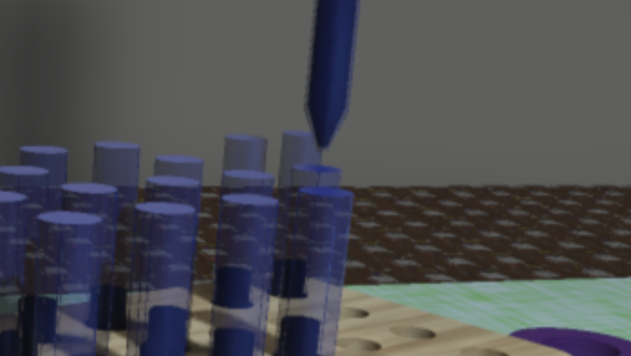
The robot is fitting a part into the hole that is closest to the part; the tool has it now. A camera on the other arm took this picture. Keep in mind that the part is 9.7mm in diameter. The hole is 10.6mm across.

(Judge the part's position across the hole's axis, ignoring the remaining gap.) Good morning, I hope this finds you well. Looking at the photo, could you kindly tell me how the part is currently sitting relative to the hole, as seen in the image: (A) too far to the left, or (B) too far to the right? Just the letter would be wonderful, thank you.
B
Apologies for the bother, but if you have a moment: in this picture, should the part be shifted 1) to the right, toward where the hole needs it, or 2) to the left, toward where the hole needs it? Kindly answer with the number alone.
2
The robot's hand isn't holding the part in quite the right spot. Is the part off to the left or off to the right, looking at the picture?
It's off to the right.
